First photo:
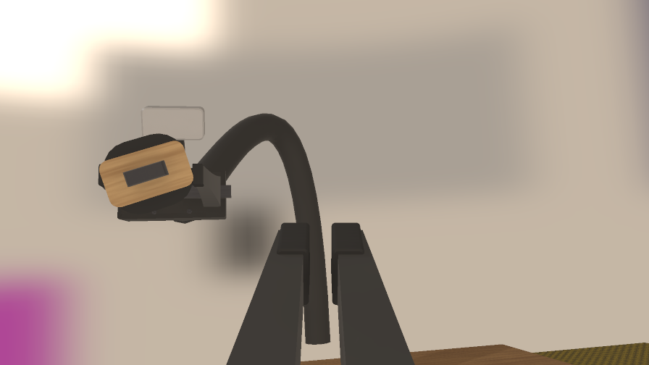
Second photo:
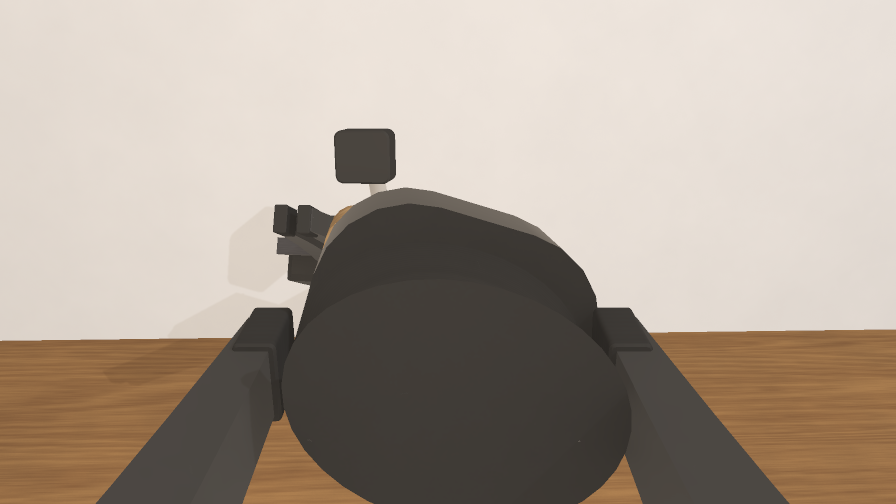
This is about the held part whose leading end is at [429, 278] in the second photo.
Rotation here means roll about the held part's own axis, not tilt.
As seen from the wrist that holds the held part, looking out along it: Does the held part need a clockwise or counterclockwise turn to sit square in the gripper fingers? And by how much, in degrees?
17° counterclockwise

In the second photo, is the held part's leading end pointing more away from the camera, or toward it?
away

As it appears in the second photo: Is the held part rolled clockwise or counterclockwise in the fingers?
clockwise

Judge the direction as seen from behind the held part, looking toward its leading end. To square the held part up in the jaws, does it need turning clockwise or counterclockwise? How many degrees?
17° counterclockwise
